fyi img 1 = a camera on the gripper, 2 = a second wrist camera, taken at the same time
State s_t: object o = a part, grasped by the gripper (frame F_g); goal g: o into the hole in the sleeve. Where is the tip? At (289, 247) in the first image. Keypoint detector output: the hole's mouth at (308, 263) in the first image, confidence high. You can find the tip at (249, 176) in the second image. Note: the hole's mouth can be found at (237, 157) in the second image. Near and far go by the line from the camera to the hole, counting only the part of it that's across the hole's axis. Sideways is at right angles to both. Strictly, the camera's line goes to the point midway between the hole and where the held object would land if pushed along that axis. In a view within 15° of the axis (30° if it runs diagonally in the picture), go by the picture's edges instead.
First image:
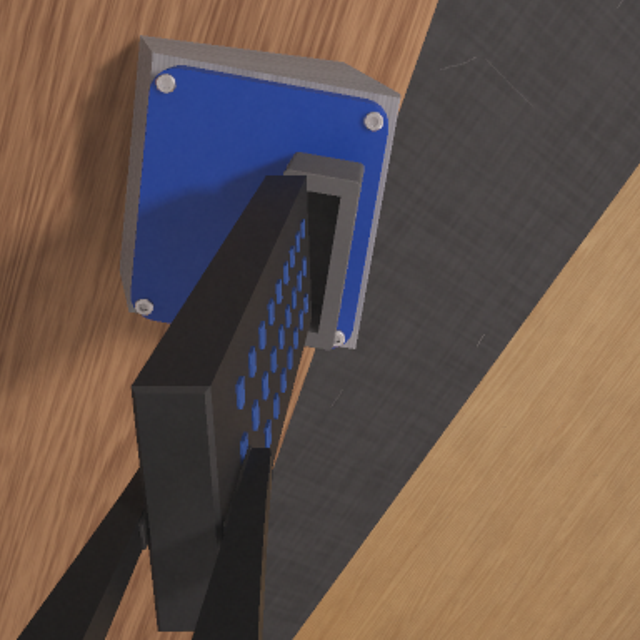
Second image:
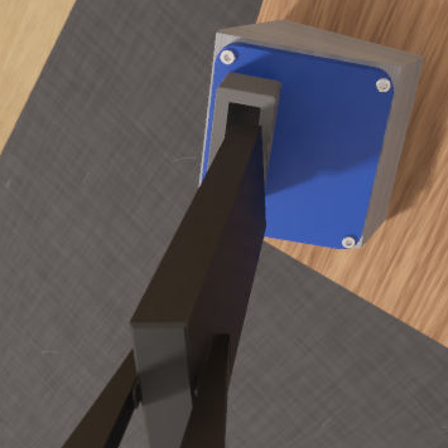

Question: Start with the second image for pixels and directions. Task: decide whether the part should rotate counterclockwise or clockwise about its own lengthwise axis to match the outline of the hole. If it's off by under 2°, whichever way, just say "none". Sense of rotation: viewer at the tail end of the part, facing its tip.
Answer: clockwise
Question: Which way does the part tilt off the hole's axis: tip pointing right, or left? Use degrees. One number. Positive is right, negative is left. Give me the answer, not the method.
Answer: 0.0
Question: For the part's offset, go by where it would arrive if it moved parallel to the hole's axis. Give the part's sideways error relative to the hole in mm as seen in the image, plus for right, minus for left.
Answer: +7.4 mm
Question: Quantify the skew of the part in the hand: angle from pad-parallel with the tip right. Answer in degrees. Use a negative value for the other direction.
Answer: +0.4
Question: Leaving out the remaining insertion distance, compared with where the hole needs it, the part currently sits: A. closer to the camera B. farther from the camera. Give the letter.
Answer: B
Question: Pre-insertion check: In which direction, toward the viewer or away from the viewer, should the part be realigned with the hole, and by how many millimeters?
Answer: Toward the viewer, 4.5 mm
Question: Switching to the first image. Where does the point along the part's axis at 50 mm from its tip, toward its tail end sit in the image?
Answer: (264, 311)
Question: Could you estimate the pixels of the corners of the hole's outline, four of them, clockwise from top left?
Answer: (299, 189), (340, 196), (318, 333), (278, 326)
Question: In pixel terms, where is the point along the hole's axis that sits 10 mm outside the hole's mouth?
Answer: (305, 274)
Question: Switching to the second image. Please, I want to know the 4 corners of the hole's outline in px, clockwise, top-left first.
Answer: (229, 101), (260, 107), (245, 209), (216, 204)
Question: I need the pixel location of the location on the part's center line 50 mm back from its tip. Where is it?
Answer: (230, 233)
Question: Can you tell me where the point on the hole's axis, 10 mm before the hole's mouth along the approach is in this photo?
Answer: (234, 166)
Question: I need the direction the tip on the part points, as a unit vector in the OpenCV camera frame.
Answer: [0.01, -0.37, 0.93]
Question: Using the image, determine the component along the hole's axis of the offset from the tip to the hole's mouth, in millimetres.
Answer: 4.4 mm
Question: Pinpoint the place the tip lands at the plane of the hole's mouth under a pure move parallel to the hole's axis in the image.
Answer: (250, 172)
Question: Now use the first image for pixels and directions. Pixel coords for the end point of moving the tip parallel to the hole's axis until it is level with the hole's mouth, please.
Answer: (291, 242)
